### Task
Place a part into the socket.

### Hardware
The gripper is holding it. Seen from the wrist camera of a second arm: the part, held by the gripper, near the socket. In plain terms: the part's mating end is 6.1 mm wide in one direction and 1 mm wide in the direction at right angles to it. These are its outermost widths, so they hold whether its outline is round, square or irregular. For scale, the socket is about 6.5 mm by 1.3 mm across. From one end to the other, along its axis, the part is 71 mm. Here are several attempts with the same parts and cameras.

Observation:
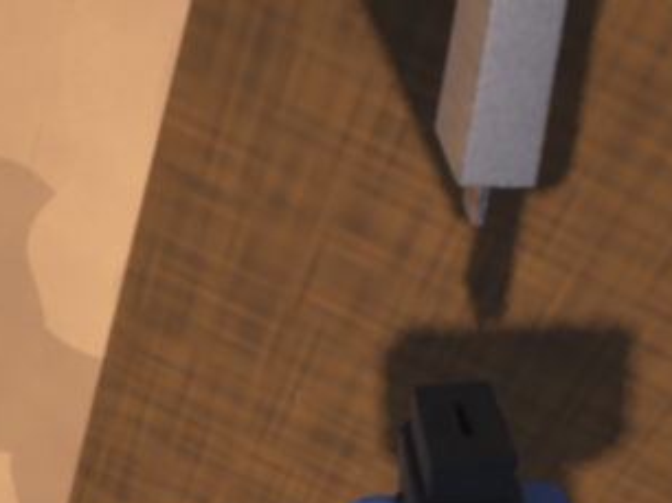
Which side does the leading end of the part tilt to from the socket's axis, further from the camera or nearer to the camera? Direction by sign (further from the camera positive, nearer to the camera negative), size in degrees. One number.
-1.0
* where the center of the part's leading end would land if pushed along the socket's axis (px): (453, 419)

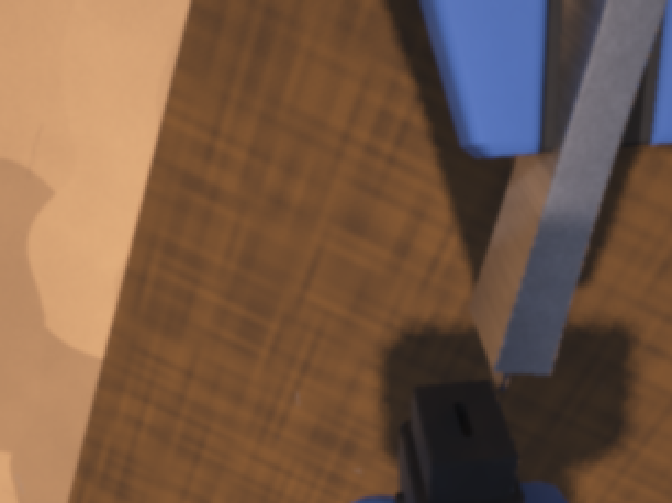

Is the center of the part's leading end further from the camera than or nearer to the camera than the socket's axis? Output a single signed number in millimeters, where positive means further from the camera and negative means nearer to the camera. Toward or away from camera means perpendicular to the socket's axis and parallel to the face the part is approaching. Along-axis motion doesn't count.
5

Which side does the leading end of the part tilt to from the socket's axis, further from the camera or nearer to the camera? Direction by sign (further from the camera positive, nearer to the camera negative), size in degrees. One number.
-2.1
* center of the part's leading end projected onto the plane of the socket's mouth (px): (493, 398)

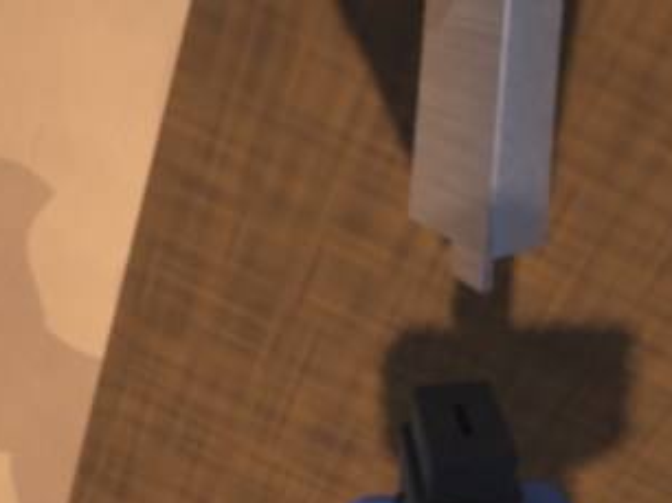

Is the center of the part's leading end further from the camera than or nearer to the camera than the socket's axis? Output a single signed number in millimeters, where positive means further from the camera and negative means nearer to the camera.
-2

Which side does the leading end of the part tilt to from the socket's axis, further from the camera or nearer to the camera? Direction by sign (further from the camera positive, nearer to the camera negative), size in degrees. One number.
-4.7
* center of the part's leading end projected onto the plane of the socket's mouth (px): (455, 427)

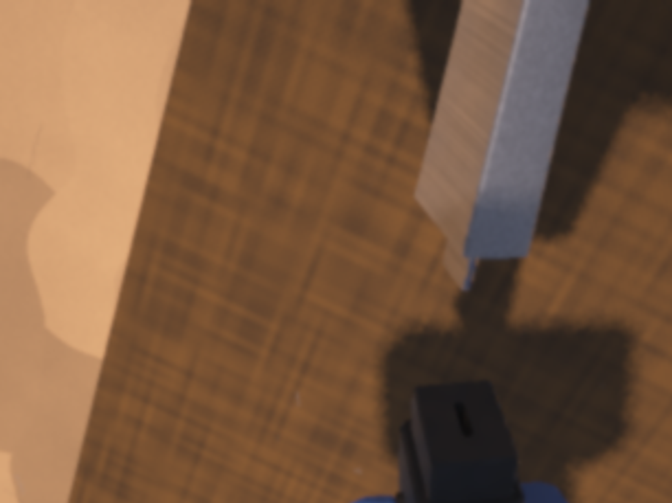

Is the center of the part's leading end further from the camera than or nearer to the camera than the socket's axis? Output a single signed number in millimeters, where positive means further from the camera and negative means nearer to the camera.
-1

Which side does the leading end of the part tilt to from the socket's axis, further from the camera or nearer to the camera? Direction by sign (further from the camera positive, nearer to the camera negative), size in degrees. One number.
-3.5
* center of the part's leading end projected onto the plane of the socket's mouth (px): (444, 423)

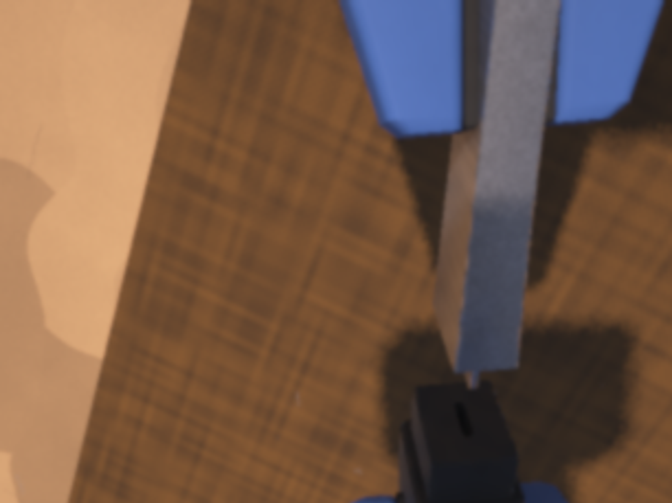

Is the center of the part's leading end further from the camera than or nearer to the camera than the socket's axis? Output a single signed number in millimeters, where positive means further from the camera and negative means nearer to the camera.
0

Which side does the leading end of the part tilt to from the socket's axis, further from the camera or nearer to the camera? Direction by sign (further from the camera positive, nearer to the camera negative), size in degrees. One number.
0.3
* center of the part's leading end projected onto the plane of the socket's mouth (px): (463, 419)

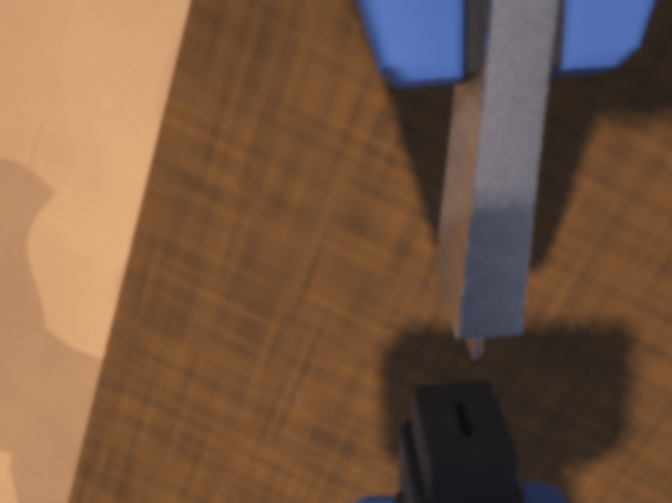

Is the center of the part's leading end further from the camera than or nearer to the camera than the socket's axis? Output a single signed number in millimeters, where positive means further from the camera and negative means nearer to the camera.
0

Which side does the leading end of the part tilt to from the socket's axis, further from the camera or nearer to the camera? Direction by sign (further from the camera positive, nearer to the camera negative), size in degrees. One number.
0.0
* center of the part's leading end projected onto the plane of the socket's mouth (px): (463, 419)

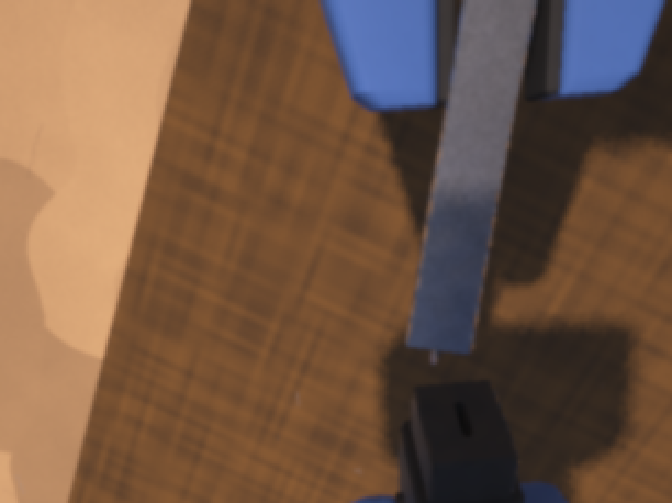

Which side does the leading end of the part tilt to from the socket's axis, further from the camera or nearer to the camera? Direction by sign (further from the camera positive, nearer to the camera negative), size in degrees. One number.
6.7
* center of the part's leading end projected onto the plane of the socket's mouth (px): (431, 417)

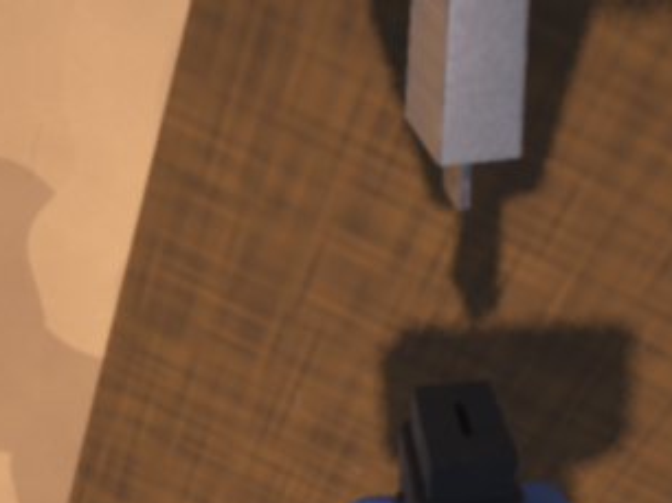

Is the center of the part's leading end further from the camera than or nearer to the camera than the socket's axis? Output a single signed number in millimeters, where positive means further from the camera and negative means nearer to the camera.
-3

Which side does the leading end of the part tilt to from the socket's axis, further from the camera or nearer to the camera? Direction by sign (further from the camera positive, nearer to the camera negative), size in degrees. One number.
-2.2
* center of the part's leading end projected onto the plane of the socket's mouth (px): (437, 435)
